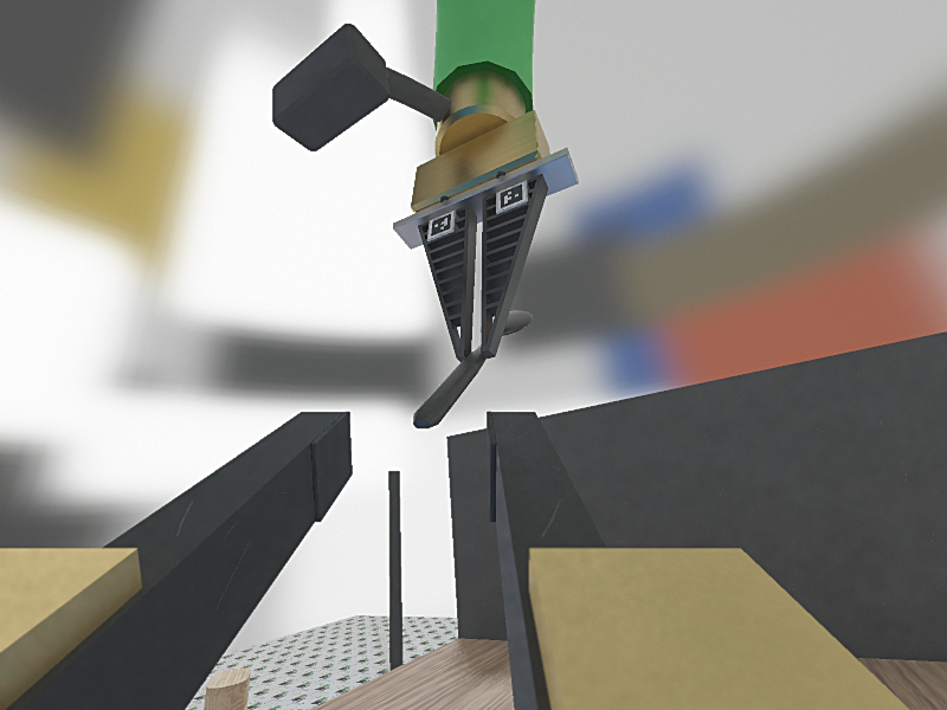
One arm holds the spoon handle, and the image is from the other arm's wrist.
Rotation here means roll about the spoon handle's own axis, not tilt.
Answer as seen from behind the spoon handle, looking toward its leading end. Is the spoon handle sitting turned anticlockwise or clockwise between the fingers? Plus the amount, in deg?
10° anticlockwise
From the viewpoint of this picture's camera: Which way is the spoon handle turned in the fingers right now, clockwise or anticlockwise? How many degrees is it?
10° clockwise
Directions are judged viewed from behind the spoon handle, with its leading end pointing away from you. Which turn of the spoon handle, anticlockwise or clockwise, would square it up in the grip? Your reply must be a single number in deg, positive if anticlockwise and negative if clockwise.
-10
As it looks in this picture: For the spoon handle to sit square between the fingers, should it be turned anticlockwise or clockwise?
Anticlockwise
